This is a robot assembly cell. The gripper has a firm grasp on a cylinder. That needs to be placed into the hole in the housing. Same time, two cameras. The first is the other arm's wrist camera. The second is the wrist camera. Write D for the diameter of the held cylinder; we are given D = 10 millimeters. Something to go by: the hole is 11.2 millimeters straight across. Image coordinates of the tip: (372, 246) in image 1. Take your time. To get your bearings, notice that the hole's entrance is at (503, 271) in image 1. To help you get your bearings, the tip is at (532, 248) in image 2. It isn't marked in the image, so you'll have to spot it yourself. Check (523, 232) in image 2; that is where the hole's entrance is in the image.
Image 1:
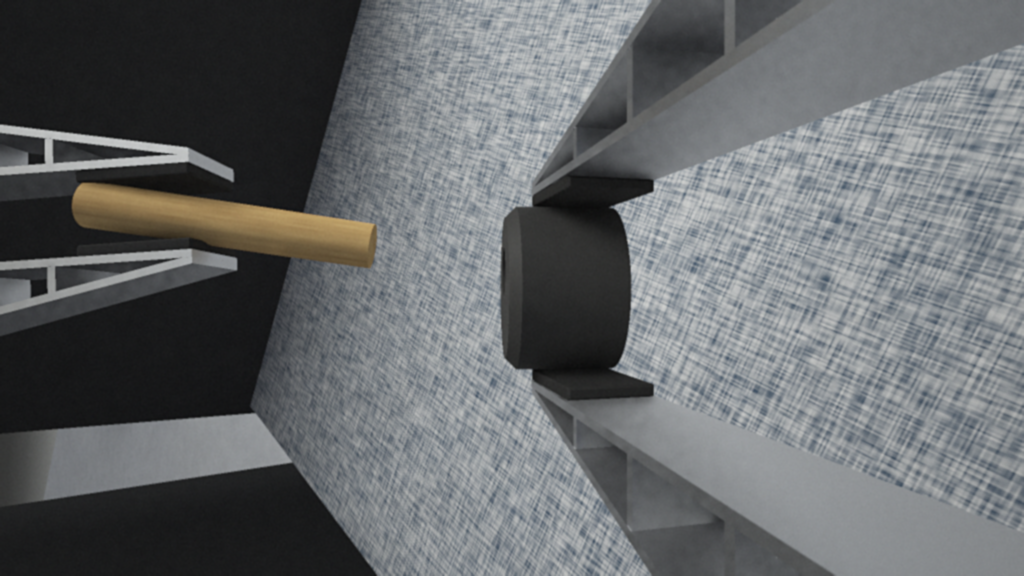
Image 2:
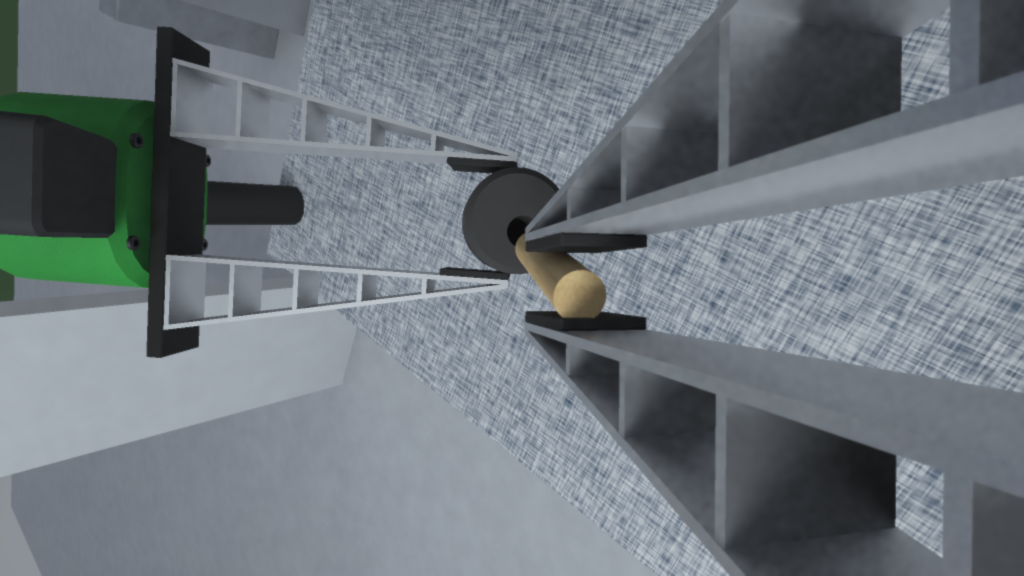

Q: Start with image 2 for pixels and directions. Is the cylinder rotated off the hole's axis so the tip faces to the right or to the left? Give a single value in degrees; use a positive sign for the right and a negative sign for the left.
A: 1
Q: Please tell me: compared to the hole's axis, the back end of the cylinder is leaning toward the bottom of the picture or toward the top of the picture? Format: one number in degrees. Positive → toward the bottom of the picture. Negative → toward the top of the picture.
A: 8
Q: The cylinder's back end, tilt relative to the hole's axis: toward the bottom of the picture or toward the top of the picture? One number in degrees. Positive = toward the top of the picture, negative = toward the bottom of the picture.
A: -8
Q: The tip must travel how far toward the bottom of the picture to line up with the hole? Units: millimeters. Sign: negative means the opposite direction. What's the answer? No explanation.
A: -5.5
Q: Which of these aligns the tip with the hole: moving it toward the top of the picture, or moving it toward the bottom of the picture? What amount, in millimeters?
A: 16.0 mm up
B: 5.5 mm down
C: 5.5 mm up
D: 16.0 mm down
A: C
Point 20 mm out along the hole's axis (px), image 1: (415, 271)
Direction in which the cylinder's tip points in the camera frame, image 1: [0.99, 0.14, 0.08]
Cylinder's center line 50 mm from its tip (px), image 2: (568, 285)
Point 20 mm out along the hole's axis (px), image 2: (532, 230)
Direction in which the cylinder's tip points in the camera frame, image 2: [-0.11, -0.21, 0.97]
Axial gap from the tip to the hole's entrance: 29.4 mm
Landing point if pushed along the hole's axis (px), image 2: (518, 248)
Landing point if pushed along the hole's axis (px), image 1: (504, 247)
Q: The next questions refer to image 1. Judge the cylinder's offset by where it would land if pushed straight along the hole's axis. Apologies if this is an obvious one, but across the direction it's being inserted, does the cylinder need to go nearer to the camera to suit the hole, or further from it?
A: further
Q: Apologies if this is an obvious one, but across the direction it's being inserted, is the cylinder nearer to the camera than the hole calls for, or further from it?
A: nearer
